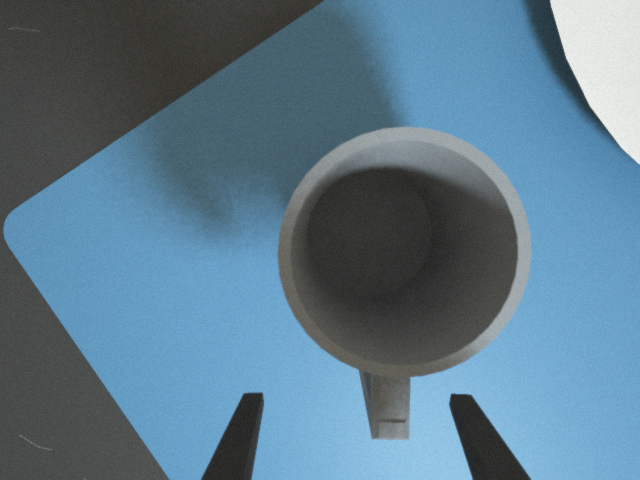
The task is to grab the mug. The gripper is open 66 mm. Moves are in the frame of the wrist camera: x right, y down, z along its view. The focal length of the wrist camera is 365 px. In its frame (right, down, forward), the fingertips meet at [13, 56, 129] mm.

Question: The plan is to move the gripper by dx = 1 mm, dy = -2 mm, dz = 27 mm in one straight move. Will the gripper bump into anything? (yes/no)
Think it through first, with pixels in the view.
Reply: Path of the gripper's tip: [356, 398] to [351, 366]
Height above the table: 60 mm to 34 mm
Nothing is in the way.
Answer: no
